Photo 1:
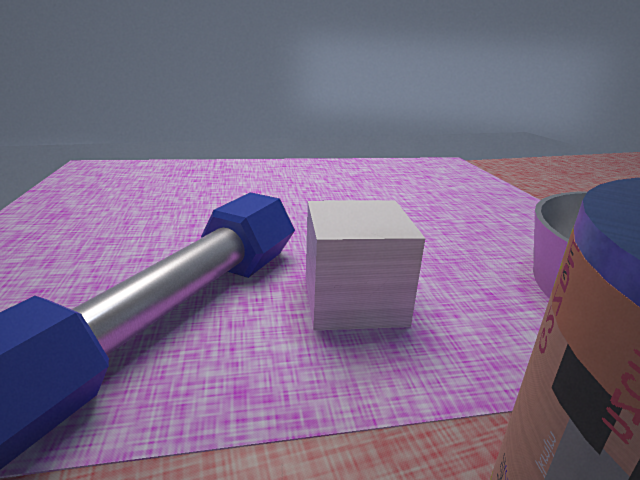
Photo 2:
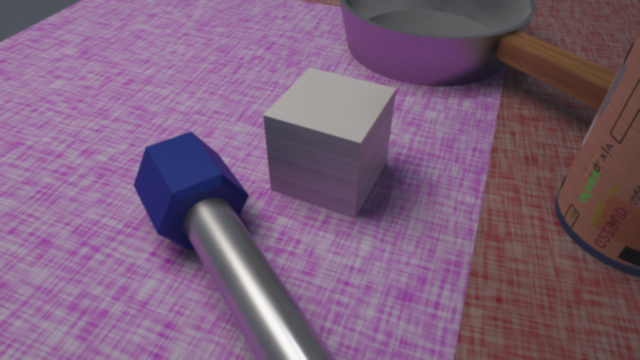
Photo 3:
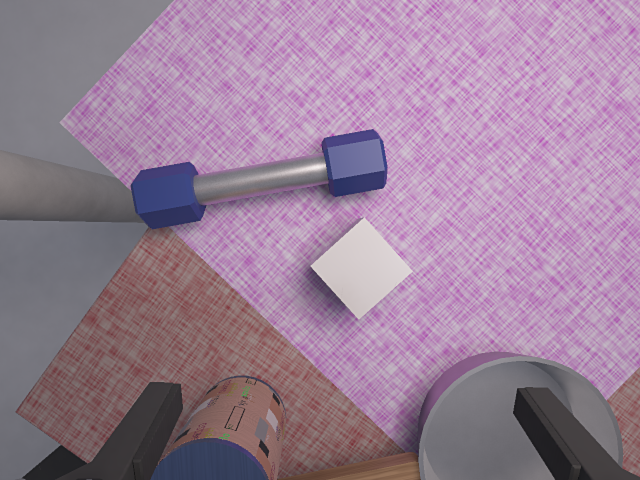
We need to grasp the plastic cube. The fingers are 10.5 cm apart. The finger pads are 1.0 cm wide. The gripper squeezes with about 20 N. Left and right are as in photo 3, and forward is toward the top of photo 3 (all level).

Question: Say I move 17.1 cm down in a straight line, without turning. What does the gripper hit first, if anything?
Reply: Nothing
